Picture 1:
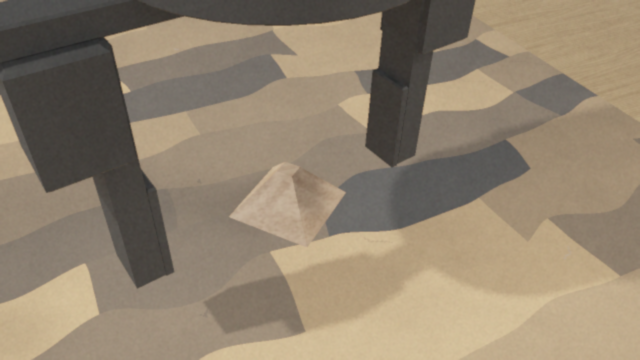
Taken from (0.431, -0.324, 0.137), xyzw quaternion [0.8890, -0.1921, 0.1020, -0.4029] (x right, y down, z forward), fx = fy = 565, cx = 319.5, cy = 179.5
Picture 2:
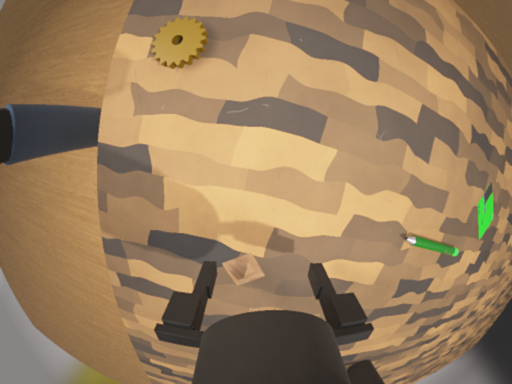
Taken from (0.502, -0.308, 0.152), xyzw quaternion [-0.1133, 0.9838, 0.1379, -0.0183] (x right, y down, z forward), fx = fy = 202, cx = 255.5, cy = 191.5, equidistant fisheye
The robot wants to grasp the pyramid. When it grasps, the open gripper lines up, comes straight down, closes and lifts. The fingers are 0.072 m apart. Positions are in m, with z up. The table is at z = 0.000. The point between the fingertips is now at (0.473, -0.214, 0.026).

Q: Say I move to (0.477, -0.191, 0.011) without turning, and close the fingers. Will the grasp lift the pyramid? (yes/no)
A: no
